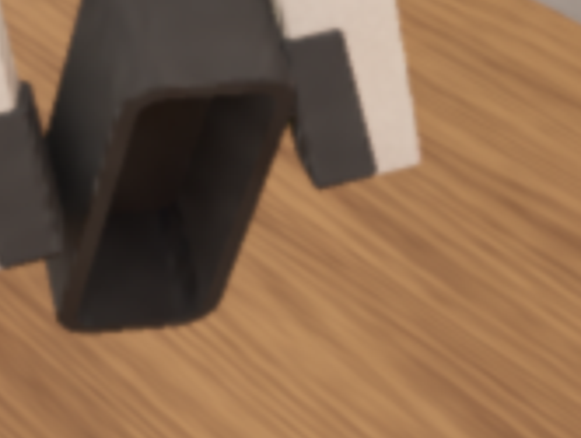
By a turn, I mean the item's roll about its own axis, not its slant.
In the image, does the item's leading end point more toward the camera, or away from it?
toward

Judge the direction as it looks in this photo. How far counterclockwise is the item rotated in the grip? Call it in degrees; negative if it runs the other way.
-18
